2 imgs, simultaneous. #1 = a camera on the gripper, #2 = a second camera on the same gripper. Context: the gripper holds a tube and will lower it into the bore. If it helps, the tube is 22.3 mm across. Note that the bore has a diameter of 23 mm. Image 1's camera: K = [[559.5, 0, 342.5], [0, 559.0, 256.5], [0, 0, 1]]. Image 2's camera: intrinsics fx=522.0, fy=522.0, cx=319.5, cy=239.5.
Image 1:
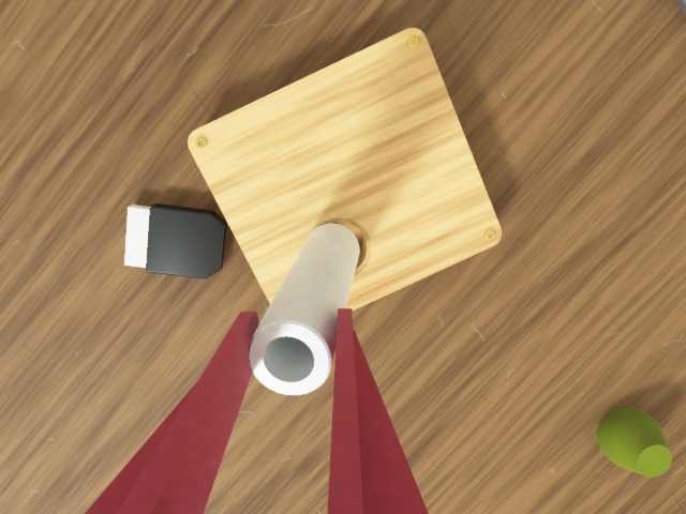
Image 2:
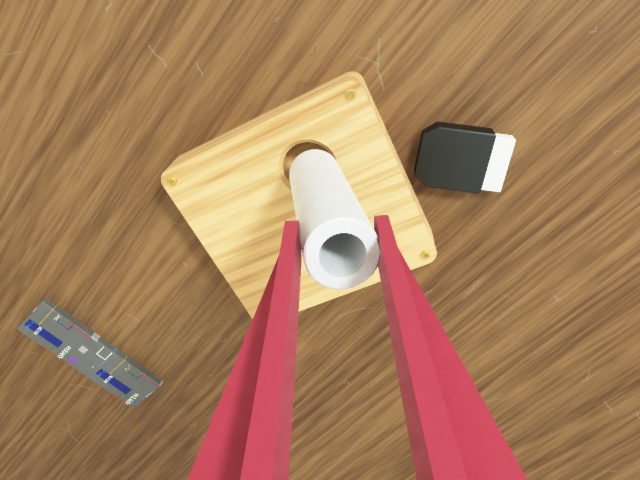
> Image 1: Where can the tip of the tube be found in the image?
[332, 249]

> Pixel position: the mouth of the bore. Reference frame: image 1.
[339, 249]

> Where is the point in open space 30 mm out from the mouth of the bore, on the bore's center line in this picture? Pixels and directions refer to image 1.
[344, 267]

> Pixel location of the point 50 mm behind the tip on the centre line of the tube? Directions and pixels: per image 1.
[312, 299]

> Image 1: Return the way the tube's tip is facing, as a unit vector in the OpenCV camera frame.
[0.11, -0.34, 0.94]

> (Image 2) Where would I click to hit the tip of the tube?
[314, 174]

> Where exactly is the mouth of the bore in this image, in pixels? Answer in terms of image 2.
[308, 168]

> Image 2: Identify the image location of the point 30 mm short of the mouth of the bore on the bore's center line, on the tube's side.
[300, 195]

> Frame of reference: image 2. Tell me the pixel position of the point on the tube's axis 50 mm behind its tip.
[327, 211]

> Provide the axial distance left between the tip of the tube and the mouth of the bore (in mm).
4.8 mm

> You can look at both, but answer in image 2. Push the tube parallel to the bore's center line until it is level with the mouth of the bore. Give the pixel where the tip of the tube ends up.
[315, 170]

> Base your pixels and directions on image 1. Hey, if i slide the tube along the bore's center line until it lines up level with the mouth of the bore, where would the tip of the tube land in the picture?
[331, 247]

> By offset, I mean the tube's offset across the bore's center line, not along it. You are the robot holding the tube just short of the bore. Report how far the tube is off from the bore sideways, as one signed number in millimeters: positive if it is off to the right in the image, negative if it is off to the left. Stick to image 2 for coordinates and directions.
+3.5 mm

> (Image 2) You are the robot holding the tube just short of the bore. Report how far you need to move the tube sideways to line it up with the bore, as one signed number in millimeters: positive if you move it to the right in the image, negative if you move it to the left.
-3.5 mm

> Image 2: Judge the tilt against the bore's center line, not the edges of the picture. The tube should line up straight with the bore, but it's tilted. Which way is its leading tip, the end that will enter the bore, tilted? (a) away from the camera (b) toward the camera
a

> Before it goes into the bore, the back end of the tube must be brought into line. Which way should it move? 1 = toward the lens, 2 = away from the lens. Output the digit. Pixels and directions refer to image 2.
2

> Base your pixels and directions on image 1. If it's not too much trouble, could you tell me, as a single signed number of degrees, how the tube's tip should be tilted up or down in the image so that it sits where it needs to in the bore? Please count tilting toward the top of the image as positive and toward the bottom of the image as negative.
-6.2°

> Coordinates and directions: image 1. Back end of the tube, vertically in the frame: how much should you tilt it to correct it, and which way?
6.2°, up
